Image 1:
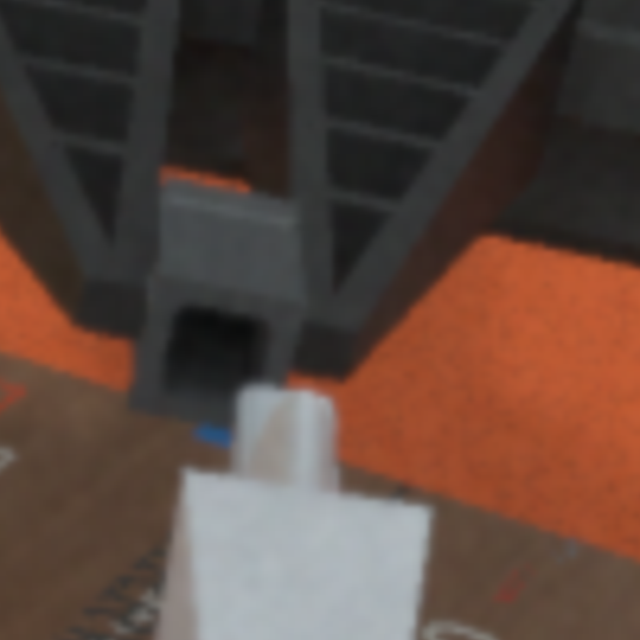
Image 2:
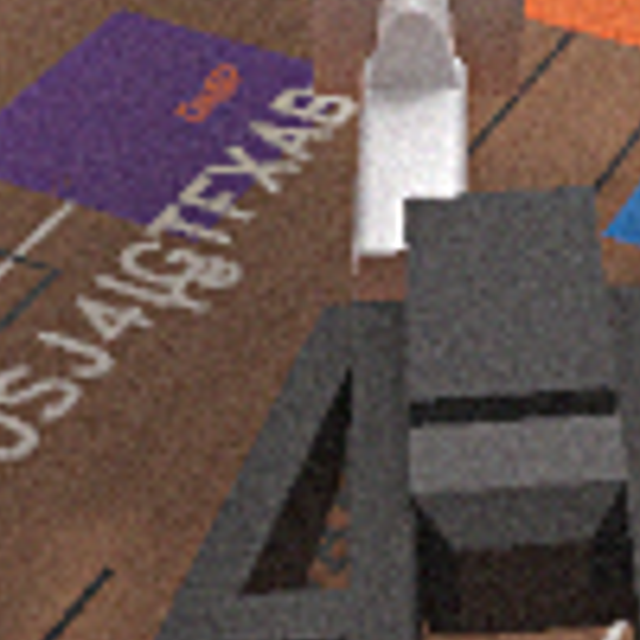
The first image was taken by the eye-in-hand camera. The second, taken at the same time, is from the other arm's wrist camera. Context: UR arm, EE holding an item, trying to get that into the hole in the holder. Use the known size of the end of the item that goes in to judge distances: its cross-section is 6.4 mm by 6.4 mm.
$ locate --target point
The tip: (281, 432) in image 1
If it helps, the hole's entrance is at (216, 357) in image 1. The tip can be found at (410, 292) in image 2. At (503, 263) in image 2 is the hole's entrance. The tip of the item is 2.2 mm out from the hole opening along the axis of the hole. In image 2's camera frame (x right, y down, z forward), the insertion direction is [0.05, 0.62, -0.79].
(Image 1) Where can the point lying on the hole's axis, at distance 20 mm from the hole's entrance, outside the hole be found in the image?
(216, 478)

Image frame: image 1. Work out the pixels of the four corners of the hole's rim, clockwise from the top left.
(176, 300), (277, 321), (254, 413), (155, 393)

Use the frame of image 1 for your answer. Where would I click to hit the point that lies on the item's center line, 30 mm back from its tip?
(282, 631)

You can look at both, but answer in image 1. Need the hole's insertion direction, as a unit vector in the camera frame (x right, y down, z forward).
[0.00, -0.44, 0.90]

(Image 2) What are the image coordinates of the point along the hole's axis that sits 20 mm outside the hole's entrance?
(489, 50)

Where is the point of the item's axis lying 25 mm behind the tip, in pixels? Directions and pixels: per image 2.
(415, 30)

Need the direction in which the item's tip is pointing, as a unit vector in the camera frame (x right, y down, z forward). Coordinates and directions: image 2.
[0.02, 0.63, -0.78]

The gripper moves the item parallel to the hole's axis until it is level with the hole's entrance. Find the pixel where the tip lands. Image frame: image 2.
(411, 318)

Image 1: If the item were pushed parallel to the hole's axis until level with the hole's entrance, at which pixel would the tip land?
(280, 420)

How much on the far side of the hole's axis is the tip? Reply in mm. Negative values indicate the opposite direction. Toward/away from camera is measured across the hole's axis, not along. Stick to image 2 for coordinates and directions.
3.7

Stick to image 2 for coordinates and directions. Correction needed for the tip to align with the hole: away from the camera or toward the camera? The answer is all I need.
toward

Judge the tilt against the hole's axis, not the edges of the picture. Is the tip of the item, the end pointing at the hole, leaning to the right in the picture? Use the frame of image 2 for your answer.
No

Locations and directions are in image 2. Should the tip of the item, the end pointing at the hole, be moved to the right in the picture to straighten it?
Yes

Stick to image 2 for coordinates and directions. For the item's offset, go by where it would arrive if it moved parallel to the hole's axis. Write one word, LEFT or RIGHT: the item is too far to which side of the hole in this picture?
LEFT

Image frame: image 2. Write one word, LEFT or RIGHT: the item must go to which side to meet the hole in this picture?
RIGHT
